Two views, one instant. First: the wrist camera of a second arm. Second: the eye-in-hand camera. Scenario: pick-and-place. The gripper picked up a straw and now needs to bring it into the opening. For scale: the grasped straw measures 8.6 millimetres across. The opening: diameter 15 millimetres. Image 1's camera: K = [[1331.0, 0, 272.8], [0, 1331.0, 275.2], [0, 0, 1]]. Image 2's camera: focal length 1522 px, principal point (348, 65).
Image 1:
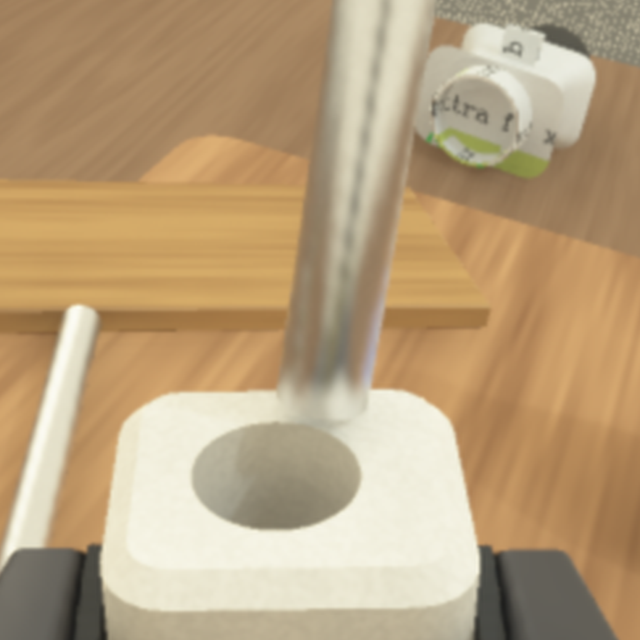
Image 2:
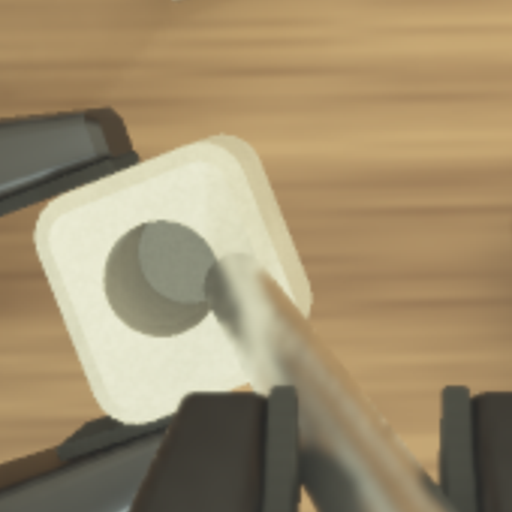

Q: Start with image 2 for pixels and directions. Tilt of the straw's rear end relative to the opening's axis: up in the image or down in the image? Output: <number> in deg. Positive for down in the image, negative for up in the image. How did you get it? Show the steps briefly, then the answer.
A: Tip at (237, 286)
50 mm back along its center line: (304, 390)
If it were straight, that would be at (191, 359)
The difference has a component of 33.9 px down in the image
At about 10.64 px/mm, that's 33.9 / 10.64 = 3.2 mm
Its rear end leans asin(3.2 / 50) = 4° that way, so its tip points up in the image
Answer: 4
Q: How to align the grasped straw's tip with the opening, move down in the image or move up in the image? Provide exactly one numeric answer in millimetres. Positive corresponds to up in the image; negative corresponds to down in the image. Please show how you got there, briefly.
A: Tip at (237, 286), opening at (161, 278)
Gap along the axis ≈ 1.6 mm
Pushed straight in, it lands at (238, 284)
Its miss has a component of 5.8 px down in the image
Scale that way ≈ 7.84 px/mm
Offset = 5.8 / 7.84 = 0.7 mm
Answer: 0.7
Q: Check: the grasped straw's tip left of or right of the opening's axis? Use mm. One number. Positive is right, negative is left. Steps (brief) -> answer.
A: Tip at (237, 286), opening at (161, 278)
Gap along the axis ≈ 1.6 mm
Pushed straight in, it lands at (238, 284)
Its miss has a component of 77.1 px right
Scale that way ≈ 7.82 px/mm
Offset = 77.1 / 7.82 = 9.9 mm
Answer: 9.9
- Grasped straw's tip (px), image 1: (321, 398)
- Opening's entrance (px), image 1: (276, 473)
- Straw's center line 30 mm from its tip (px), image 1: (371, 81)
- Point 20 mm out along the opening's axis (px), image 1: (274, 276)
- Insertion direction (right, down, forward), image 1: [0.01, 0.86, 0.51]
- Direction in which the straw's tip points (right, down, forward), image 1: [-0.13, 0.93, 0.35]
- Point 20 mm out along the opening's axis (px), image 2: (137, 301)
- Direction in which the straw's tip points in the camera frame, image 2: [-0.20, -0.06, 0.98]
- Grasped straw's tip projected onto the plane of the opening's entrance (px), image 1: (321, 412)
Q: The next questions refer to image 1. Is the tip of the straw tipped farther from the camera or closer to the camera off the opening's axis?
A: Closer
